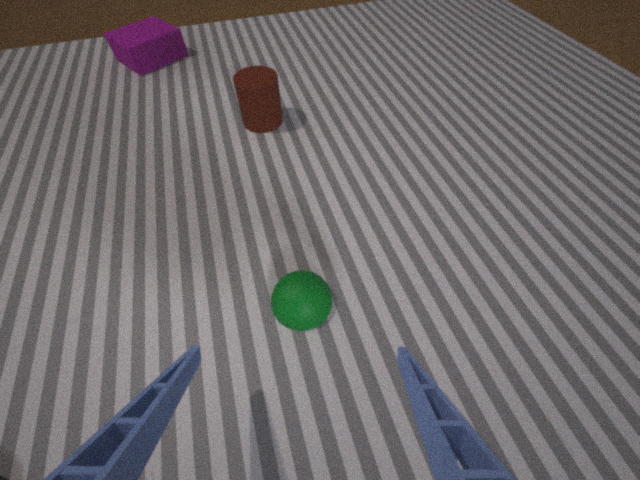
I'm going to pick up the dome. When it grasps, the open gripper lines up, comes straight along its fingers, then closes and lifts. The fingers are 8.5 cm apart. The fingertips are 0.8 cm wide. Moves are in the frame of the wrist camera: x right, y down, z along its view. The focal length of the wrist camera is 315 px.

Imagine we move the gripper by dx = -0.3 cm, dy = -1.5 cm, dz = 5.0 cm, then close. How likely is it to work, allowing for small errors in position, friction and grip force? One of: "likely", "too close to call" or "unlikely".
likely
